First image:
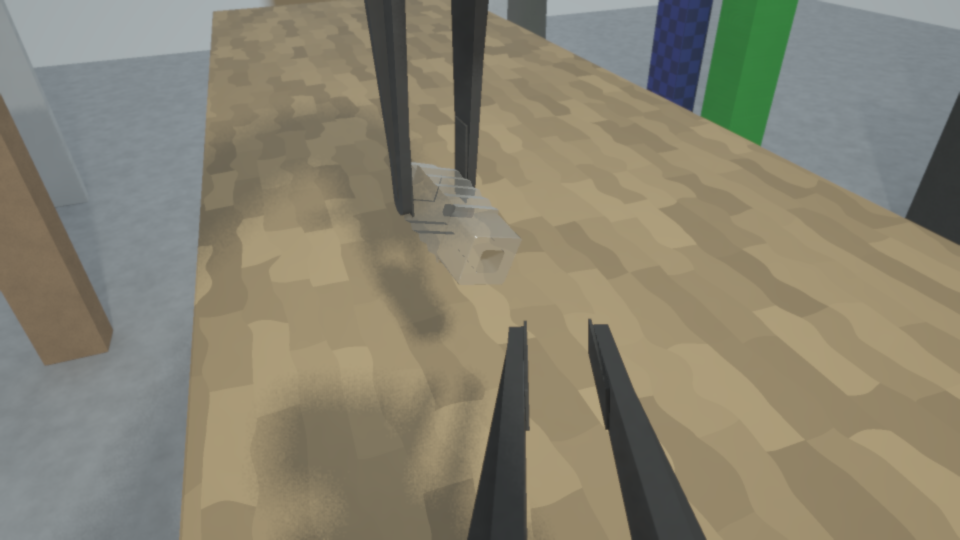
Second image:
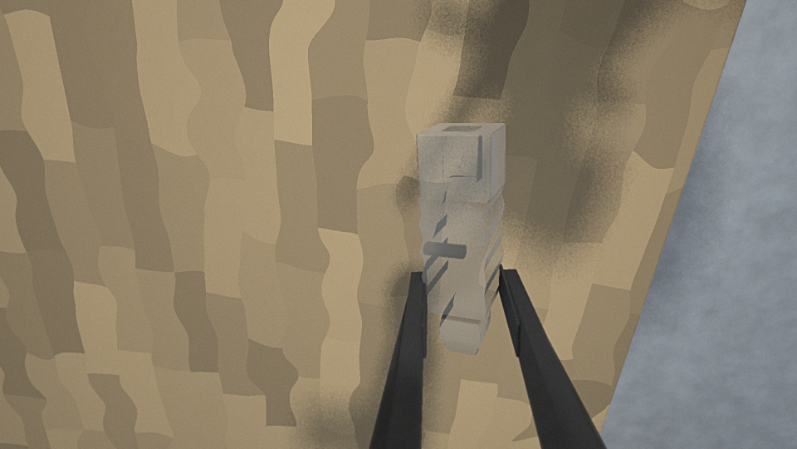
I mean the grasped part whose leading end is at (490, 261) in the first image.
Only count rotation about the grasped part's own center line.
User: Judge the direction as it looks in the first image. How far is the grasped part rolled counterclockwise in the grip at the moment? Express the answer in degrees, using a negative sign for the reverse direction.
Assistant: -19.6
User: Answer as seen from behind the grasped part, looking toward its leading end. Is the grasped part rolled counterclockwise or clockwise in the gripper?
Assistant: Counterclockwise
